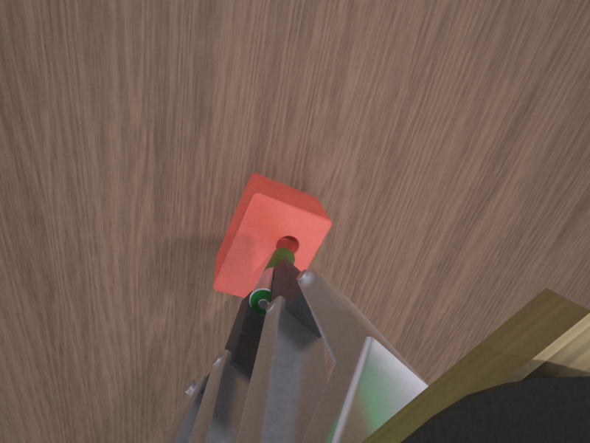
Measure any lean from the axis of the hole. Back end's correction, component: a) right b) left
a
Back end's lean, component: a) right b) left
b
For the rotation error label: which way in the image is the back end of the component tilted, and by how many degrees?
Left, 15°
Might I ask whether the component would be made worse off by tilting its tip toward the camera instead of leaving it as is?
No
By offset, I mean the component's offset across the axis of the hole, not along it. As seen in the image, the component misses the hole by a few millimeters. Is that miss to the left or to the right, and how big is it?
To the left, 4.3 mm
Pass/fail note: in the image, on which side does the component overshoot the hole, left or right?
Left
